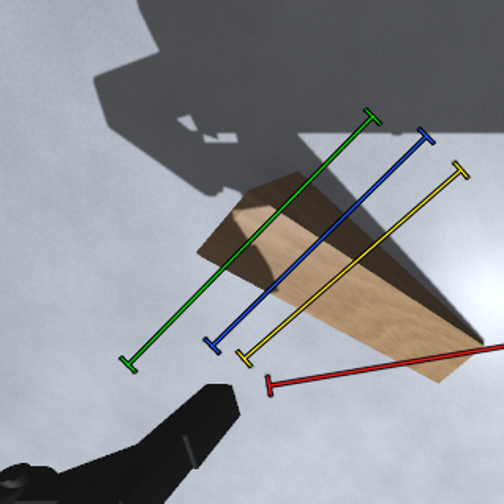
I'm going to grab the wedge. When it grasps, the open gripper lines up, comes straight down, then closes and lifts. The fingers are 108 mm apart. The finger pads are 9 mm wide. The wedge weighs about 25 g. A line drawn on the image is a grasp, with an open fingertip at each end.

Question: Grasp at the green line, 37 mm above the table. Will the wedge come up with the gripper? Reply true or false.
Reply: false
